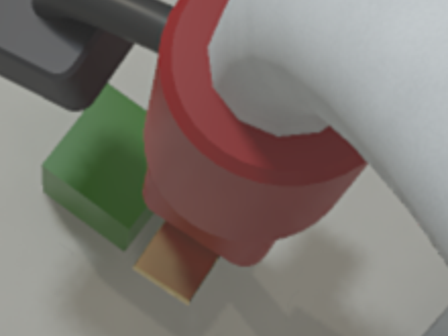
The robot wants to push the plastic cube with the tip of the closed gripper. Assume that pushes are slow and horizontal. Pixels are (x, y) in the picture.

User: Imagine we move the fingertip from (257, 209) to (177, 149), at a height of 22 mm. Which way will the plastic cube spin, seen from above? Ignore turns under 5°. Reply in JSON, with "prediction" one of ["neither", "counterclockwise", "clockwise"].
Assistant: {"prediction": "counterclockwise"}
